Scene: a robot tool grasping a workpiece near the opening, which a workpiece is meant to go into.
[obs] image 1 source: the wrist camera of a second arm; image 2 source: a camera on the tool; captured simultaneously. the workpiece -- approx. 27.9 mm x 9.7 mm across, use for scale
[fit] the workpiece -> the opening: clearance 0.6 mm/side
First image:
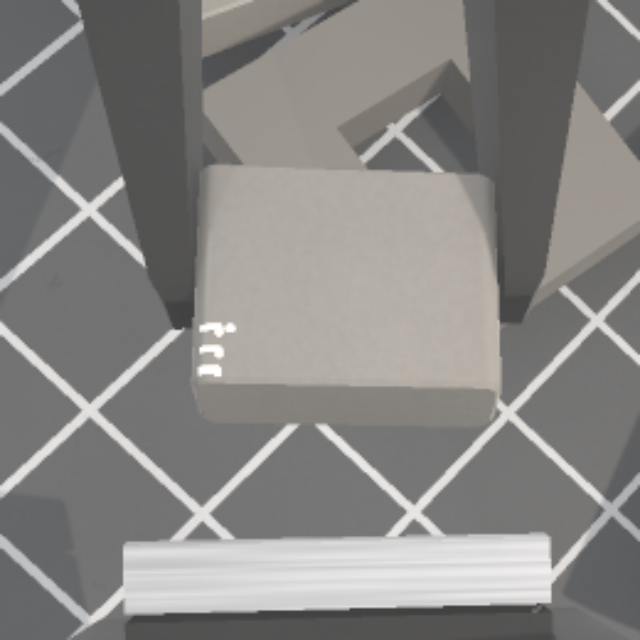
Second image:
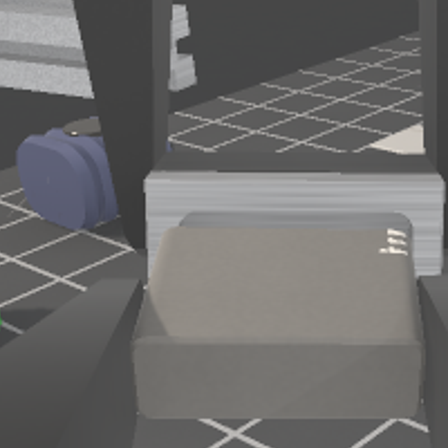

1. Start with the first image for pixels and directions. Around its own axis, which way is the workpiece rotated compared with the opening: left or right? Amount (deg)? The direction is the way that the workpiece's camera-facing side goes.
0°
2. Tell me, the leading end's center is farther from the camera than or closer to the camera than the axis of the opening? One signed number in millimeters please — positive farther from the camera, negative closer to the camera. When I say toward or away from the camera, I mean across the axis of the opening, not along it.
-2.1
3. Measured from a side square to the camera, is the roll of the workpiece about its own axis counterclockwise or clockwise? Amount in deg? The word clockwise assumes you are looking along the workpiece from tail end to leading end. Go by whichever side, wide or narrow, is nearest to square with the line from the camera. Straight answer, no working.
0°
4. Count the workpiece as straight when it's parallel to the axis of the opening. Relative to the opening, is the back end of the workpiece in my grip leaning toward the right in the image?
Yes
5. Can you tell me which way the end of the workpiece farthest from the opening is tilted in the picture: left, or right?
Right
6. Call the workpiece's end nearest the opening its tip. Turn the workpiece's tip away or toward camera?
away
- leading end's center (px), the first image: (348,406)
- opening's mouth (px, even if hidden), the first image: (340,540)
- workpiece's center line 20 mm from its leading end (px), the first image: (348,215)
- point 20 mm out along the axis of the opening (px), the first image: (335,328)
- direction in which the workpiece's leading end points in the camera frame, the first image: [0.02, 0.97, -0.26]
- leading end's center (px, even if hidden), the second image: (287,264)
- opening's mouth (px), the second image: (297,254)
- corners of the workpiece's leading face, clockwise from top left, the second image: (164,228), (408,231), (404,298), (169,295)
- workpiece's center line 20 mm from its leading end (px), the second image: (280,368)
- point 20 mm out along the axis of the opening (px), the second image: (296,300)
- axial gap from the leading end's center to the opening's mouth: 12.4 mm
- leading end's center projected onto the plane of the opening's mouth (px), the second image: (288,238)
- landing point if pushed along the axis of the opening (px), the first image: (351,539)
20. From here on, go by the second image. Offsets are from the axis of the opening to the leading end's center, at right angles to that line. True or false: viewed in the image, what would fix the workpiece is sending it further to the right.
True
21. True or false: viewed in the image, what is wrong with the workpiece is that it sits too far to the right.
False
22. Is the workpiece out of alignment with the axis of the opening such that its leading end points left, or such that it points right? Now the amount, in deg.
right, 2°
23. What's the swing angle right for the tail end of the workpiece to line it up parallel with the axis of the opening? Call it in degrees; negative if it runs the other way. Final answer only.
2
